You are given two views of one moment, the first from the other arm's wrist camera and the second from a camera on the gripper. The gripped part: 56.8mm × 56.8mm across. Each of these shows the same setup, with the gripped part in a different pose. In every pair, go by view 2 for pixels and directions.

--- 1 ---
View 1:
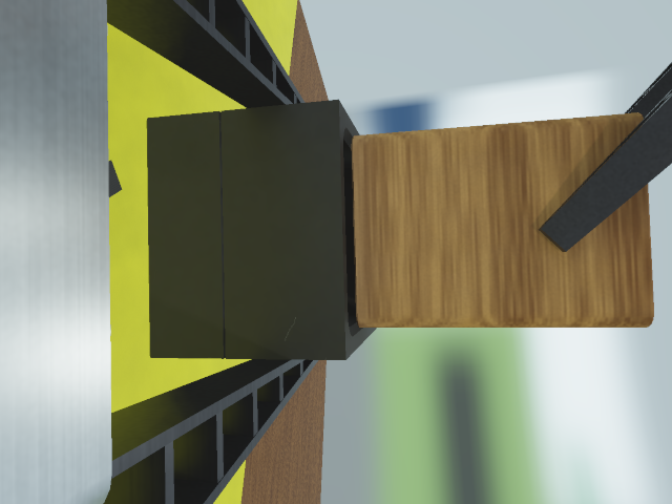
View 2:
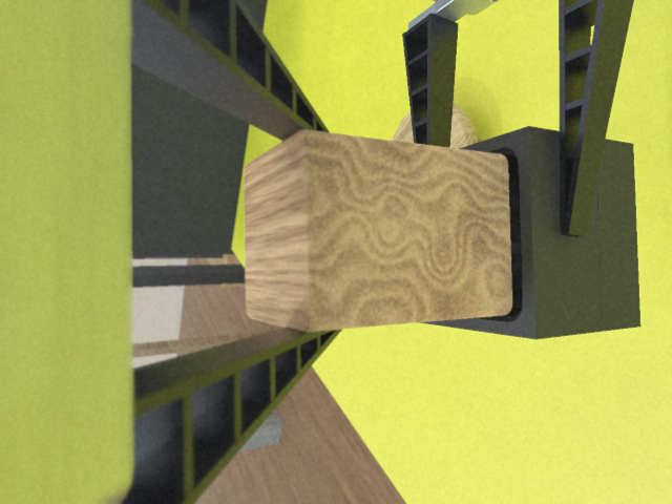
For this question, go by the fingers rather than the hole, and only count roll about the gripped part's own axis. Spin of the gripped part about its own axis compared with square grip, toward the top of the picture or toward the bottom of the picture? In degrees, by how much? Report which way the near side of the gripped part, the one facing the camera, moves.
0°
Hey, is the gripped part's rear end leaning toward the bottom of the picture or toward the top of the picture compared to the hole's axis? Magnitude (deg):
0°
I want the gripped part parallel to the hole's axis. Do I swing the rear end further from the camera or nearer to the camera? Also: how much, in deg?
0°
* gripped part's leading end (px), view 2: (454, 238)

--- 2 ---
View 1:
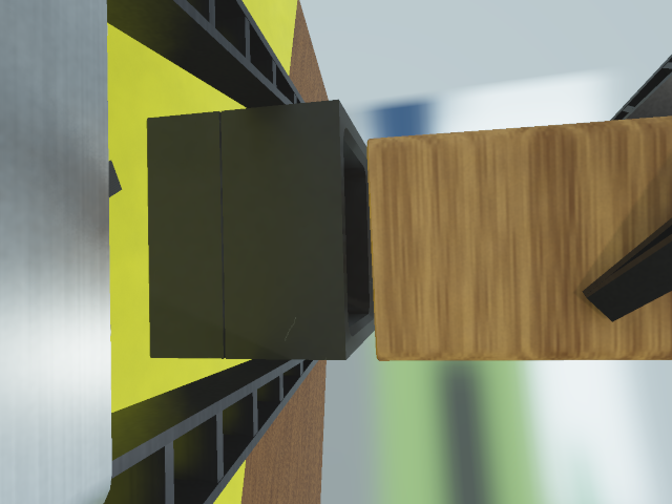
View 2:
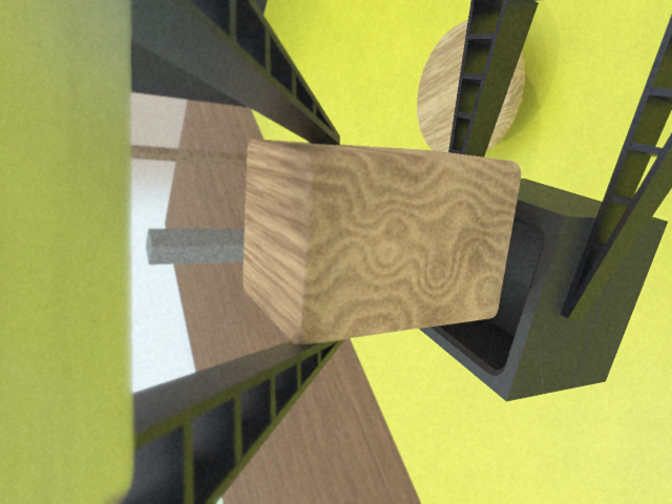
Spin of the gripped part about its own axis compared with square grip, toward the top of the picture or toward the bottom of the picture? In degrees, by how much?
down, 17°
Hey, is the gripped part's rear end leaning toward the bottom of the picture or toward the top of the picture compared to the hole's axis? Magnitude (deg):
down, 2°
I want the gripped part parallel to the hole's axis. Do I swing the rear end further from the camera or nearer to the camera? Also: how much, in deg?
0°
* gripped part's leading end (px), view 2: (455, 228)

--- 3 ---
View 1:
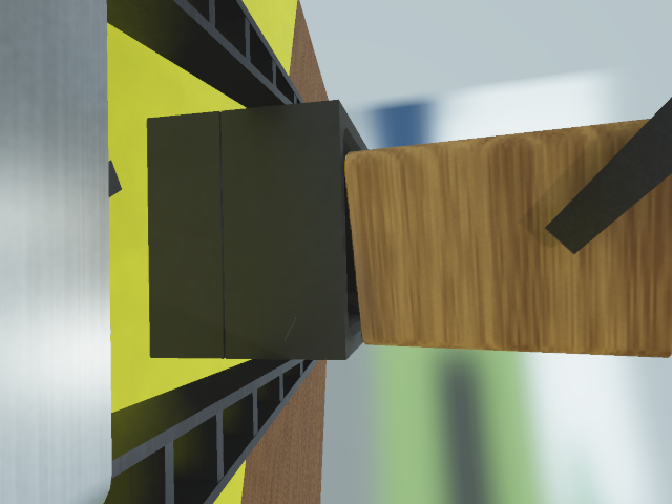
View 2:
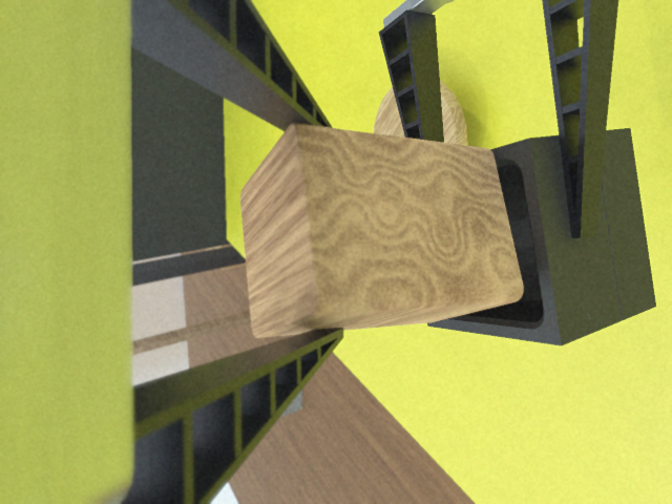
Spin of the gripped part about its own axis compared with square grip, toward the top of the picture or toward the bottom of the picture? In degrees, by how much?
up, 14°
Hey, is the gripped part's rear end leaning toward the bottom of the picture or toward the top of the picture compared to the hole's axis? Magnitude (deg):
up, 10°
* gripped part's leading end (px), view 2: (455, 242)

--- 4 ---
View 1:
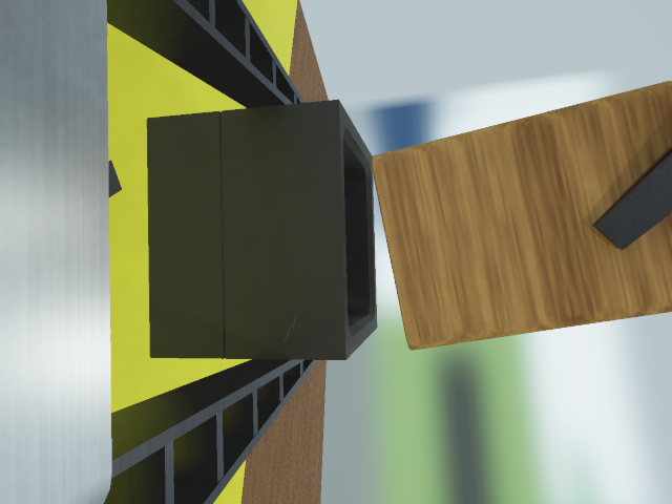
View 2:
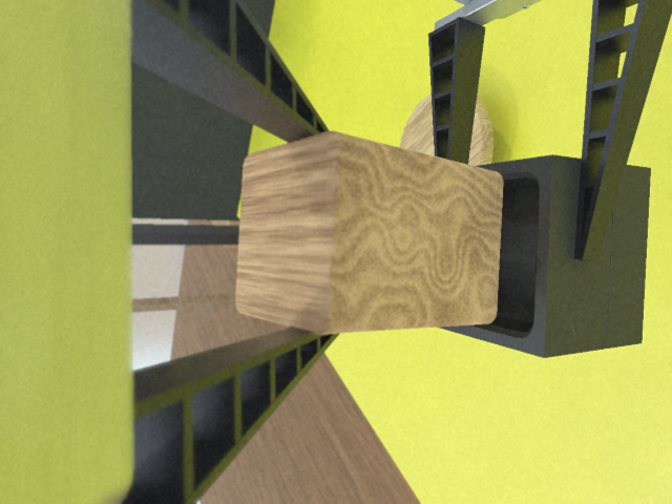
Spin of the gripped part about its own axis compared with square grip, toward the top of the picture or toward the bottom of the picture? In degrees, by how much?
down, 4°
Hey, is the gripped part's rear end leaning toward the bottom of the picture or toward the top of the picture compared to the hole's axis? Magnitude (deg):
up, 3°
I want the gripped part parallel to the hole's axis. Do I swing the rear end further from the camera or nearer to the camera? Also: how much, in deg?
further, 10°
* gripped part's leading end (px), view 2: (440, 246)
